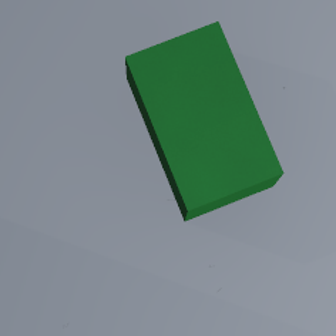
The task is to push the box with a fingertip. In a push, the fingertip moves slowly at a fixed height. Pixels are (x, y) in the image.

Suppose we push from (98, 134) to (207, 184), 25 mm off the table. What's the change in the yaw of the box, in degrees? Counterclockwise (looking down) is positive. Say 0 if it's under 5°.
23
